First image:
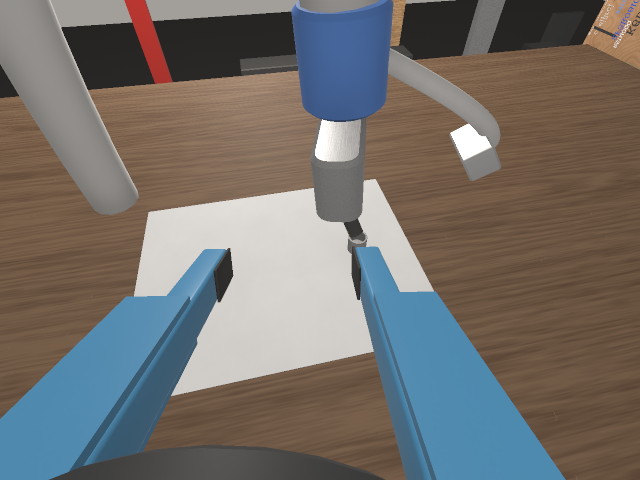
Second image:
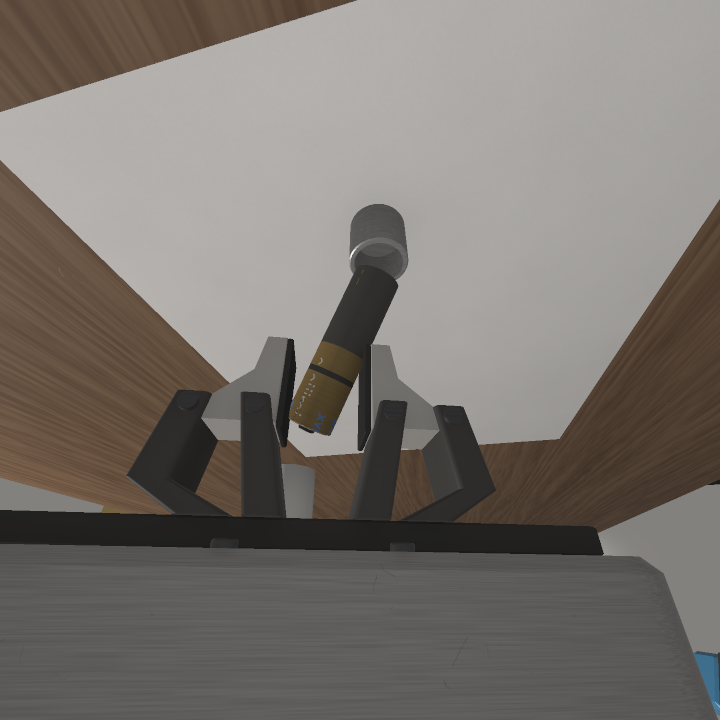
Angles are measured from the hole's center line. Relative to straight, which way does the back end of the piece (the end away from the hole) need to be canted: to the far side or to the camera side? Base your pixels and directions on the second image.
Camera side
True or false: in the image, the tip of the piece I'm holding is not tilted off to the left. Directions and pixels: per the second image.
True
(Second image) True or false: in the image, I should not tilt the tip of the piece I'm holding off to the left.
False
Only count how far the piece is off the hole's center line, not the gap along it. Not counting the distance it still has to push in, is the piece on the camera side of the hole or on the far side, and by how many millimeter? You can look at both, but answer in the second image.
On the far side, 1.9 mm.
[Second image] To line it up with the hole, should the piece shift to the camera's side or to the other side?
the camera's side
